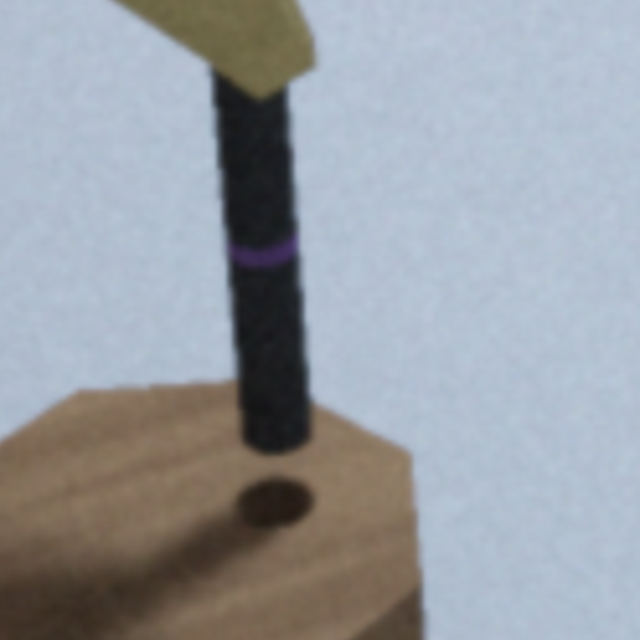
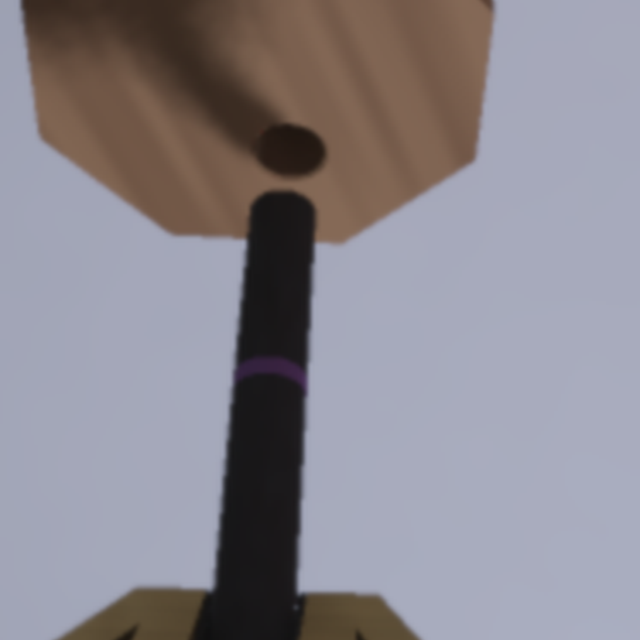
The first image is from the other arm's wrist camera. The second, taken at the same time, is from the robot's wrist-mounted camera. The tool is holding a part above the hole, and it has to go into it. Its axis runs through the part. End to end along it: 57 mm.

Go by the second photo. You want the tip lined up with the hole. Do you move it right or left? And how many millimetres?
0 mm

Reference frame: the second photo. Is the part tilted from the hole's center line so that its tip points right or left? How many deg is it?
left, 1°
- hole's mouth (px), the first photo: (273, 501)
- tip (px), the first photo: (277, 433)
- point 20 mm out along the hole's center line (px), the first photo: (257, 299)
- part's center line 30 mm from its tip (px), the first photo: (252, 113)
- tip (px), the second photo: (283, 213)
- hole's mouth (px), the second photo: (289, 152)
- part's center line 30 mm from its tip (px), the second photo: (260, 511)
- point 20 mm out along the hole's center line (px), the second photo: (273, 325)
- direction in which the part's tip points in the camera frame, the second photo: [0.01, -0.63, 0.78]
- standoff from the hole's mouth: 7 mm
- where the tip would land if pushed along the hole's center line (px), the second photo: (288, 158)
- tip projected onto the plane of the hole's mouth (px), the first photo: (282, 501)
